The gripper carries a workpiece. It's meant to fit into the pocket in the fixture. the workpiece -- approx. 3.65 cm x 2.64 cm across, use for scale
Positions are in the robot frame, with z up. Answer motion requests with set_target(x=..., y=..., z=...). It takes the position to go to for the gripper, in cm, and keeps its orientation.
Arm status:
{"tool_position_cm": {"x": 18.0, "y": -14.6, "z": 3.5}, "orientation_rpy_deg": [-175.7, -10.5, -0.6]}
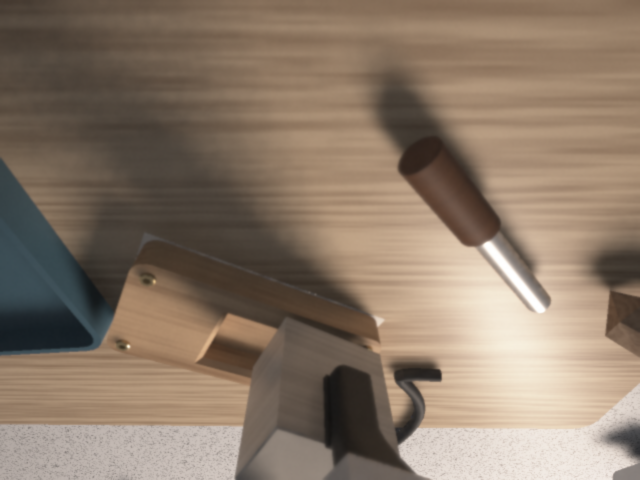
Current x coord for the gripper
18.0

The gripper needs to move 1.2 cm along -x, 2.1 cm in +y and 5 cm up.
set_target(x=16.8, y=-12.5, z=8.5)
